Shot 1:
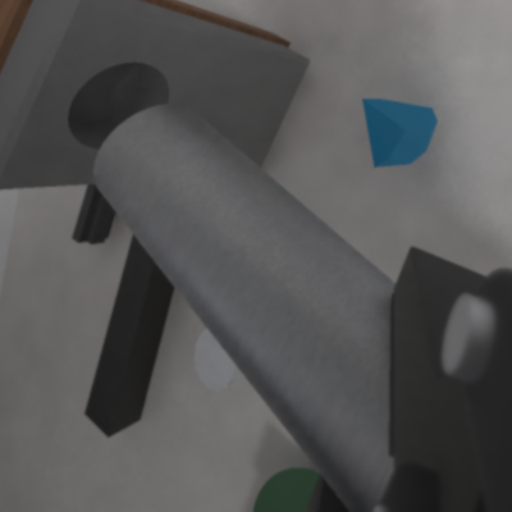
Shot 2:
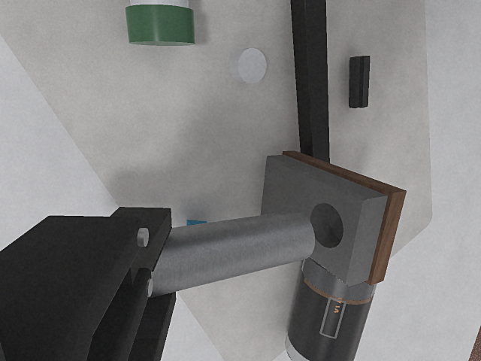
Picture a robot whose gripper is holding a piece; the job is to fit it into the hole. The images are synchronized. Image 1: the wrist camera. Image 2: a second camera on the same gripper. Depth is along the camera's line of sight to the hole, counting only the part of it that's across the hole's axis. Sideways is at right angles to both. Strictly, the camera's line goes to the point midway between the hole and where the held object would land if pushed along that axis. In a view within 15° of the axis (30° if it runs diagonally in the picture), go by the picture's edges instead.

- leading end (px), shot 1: (153, 152)
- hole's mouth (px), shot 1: (122, 106)
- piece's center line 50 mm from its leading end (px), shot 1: (291, 295)
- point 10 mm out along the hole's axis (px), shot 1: (141, 123)
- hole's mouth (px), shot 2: (325, 225)
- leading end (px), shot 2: (297, 234)
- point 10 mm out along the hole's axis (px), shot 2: (312, 228)
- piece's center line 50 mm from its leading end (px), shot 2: (211, 251)
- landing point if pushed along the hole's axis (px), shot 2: (331, 227)
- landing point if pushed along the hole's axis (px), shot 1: (105, 107)
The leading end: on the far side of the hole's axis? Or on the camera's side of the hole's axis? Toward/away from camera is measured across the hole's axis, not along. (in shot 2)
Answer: camera's side
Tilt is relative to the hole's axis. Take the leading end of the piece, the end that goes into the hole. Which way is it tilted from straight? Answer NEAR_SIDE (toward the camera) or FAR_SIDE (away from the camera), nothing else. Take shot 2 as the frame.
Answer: FAR_SIDE
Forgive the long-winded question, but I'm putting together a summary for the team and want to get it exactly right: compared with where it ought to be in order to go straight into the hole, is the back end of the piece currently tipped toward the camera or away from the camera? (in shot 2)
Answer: Toward
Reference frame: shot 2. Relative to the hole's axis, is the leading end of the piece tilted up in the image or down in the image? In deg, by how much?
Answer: down, 1°
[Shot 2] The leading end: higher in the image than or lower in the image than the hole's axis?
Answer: lower
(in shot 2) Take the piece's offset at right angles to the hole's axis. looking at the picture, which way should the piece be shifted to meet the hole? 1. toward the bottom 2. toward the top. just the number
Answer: 2
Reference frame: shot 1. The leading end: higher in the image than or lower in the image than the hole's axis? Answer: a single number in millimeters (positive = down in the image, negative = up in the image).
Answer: +3.0
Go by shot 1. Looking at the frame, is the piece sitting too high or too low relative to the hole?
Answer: Too low
